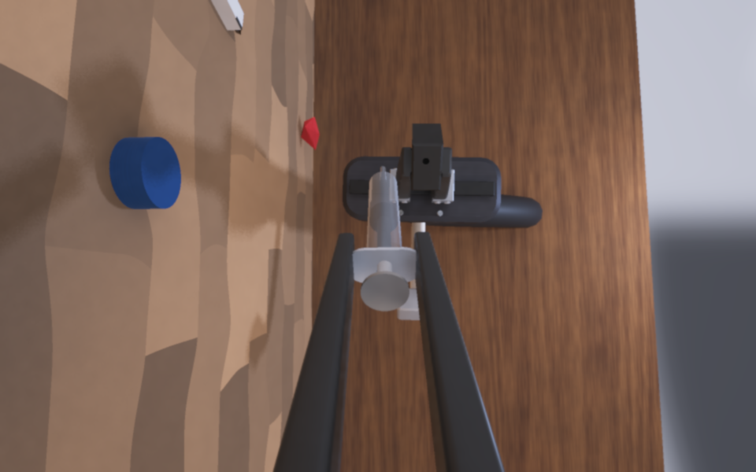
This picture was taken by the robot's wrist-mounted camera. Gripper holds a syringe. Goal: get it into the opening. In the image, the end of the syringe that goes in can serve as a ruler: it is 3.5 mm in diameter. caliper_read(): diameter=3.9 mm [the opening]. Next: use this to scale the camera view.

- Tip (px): [382, 168]
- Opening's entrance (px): [425, 161]
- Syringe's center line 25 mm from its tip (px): [383, 189]
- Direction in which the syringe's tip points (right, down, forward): [0.00, -0.55, 0.84]
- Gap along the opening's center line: 7.5 mm
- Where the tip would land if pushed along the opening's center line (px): [383, 163]
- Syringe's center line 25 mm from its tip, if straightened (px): [379, 189]
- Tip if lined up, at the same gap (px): [426, 166]
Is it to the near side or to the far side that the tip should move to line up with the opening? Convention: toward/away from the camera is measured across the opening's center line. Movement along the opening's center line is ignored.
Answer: Near side
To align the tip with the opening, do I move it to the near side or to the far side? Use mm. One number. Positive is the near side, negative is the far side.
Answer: +2.3
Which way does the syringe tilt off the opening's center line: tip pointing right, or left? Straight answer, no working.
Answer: Left
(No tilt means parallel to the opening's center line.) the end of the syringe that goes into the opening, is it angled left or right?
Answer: left
